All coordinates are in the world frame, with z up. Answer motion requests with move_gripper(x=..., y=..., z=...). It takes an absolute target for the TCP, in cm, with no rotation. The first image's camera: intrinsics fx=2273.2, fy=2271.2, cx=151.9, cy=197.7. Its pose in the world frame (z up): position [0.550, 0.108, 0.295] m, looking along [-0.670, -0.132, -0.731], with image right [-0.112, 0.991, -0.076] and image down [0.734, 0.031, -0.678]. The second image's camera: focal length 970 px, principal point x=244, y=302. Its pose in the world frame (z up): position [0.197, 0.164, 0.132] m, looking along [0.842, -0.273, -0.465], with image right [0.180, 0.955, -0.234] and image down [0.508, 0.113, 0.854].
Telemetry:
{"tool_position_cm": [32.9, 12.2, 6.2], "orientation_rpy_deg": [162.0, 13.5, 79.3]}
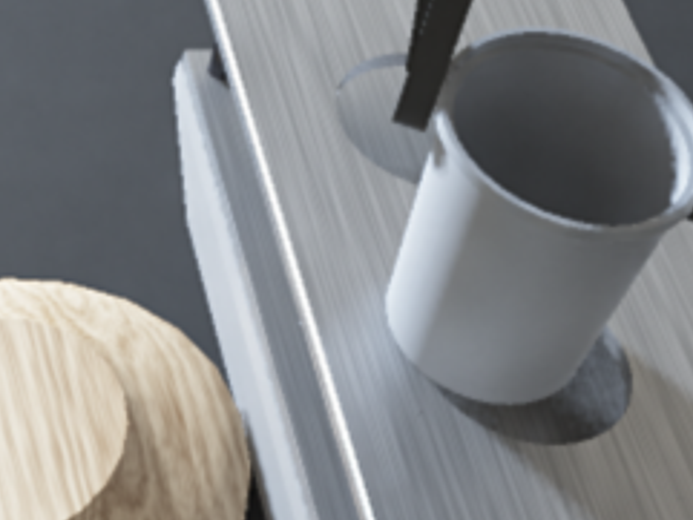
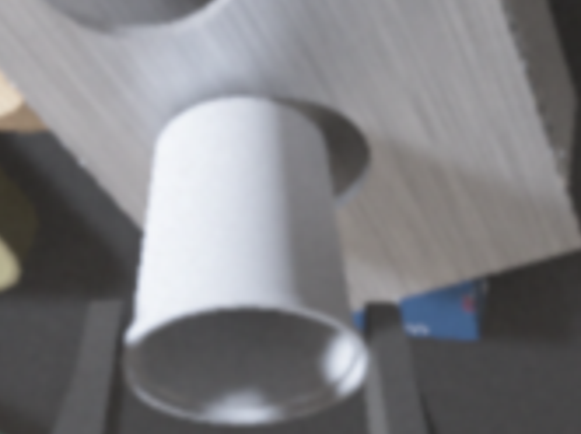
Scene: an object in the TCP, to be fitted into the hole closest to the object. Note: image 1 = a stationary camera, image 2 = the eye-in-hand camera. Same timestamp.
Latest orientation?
[162.0, 13.5, 79.3]

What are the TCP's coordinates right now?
[32.9, 12.2, 6.2]
